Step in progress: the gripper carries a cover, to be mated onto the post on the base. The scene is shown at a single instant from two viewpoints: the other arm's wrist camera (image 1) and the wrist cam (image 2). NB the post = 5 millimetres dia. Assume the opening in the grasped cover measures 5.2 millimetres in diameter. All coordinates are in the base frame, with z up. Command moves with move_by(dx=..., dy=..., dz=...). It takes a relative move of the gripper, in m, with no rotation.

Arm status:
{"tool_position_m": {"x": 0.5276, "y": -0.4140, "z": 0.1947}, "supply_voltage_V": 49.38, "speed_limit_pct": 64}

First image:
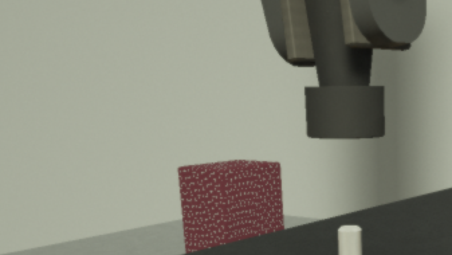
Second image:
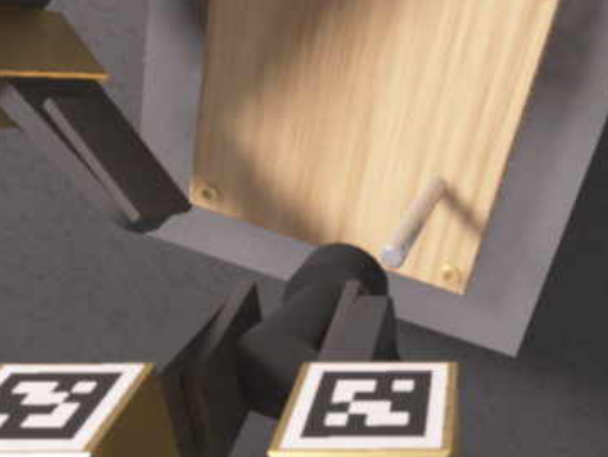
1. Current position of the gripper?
{"x": 0.5276, "y": -0.4140, "z": 0.1947}
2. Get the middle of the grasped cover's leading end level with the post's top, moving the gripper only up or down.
move_by(dx=0.0000, dy=0.0000, dz=-0.0193)
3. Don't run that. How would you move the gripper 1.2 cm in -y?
move_by(dx=0.0000, dy=-0.0120, dz=0.0000)
